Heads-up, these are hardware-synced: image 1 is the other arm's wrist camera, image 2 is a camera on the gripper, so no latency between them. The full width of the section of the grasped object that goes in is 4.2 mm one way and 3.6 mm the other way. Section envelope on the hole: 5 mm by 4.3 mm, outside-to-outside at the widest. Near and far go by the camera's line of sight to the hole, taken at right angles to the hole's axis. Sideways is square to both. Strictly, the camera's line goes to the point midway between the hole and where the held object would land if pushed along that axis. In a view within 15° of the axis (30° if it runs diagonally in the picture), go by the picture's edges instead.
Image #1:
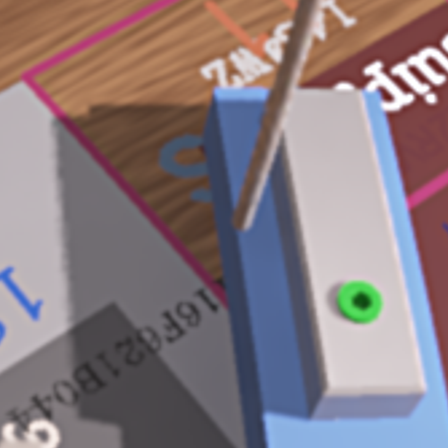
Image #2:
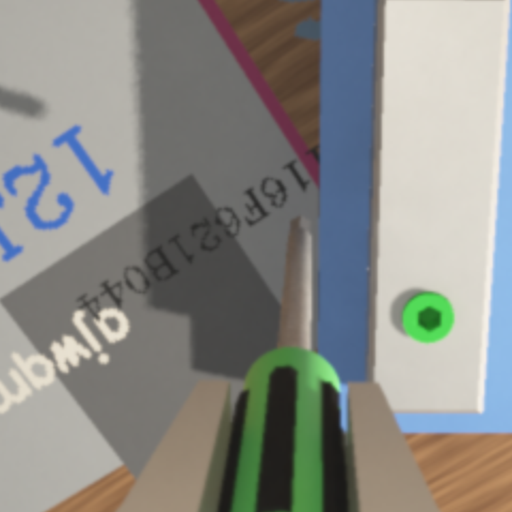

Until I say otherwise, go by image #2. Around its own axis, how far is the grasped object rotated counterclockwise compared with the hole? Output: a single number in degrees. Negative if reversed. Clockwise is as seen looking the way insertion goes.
0

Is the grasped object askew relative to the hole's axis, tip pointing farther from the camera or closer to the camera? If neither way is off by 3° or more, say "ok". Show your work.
Tip at (300, 226)
50 mm back along its center line: (295, 313)
If it were straight, that would be at (295, 313)
The difference has a component of 0.0 px closer to the camera
At about 6.93 px/mm, that's 0.0 / 6.93 = 0.0 mm
Its rear end leans asin(0.0 / 50) = 0° that way
So: ok

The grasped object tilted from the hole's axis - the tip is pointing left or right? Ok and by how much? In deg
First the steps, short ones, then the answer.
Tip at (300, 226)
50 mm back along its center line: (295, 313)
If it were straight, that would be at (295, 313)
The difference has a component of 0.0 px left
At about 7.23 px/mm, that's 0.0 / 7.23 = 0.0 mm
Its rear end leans asin(0.0 / 50) = 0° that way
So: 0°

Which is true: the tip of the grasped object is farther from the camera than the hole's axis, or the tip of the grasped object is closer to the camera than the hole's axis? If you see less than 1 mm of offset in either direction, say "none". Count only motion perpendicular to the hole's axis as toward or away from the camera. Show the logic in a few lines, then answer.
Image #2: tip at (300, 226), hole at (428, 319)
Image #1: tip at (240, 223), hole at (361, 300)
Let g be the gap along the axis, d the offset away from image #2's camera, and s the offset to the right in image #2
s ≈ -20.7 mm
In image #2 it looks -22.7 mm out along the axis: 0.33 g + 0.93 d + 0.14 s = -22.7
In image #1 it looks 2.5 mm out along the axis: 0.56 g - 0.61 d + 0.56 s = 2.5
Solving: g = 1.4 mm, d = -21.8 mm
So: closer
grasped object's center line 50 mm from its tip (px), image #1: (288, 74)
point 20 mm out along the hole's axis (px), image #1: (386, 249)
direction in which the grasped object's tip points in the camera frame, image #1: [0.00, 0.43, 0.90]
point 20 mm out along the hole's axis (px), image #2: (440, 356)
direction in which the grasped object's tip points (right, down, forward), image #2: [0.01, -0.35, 0.94]
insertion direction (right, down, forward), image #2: [0.01, -0.35, 0.94]
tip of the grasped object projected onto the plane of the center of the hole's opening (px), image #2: (300, 224)
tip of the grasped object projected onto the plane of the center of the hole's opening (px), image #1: (239, 228)
